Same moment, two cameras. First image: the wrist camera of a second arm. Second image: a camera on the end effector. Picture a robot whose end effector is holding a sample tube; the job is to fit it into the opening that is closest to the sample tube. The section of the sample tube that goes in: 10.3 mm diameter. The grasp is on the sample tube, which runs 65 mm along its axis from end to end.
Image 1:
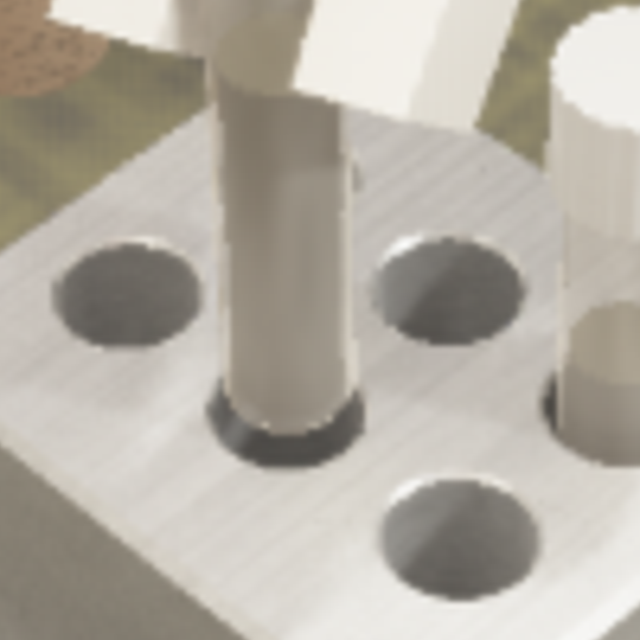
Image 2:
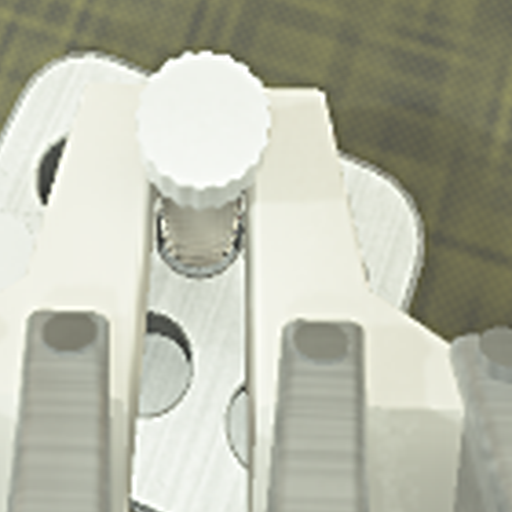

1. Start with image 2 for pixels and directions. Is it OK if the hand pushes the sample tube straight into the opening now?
Yes. It's lined up and straight, so push it straight in.
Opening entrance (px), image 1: [287, 409]
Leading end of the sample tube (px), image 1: [288, 388]
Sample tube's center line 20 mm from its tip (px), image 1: [282, 211]
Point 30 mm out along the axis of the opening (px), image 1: [277, 138]
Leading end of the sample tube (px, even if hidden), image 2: [199, 229]
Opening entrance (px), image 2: [199, 229]
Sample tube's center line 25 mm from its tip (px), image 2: [200, 195]
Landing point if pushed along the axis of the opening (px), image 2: [199, 231]
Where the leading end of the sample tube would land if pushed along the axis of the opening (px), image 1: [289, 406]
